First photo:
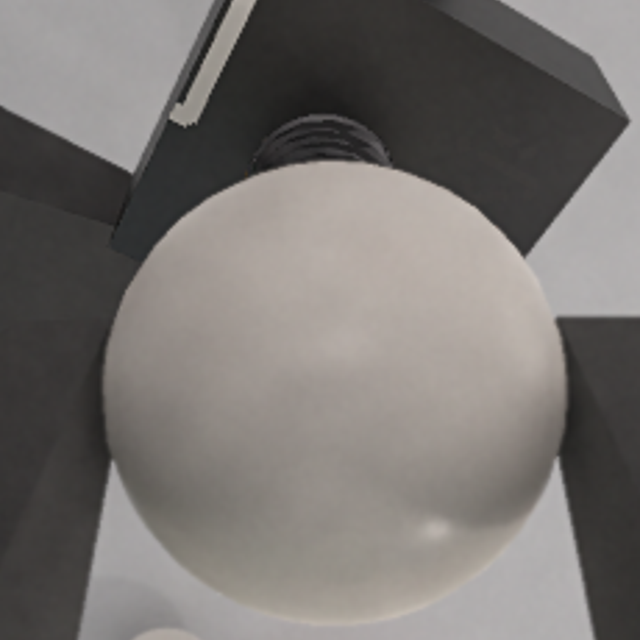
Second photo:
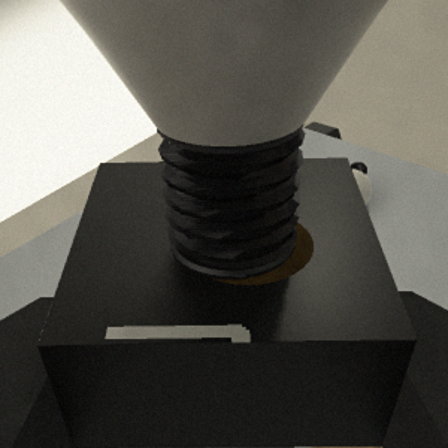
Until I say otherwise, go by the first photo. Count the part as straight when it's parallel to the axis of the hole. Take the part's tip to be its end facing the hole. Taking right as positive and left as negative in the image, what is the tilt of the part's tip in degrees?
-2°

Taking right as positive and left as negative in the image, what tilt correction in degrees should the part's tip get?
2°

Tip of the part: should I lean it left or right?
Right.

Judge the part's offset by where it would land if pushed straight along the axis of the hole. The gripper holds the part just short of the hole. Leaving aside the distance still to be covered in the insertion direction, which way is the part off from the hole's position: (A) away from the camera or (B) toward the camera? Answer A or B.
B

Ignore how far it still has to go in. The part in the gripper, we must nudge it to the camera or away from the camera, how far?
Away from the camera, 1.8 mm.
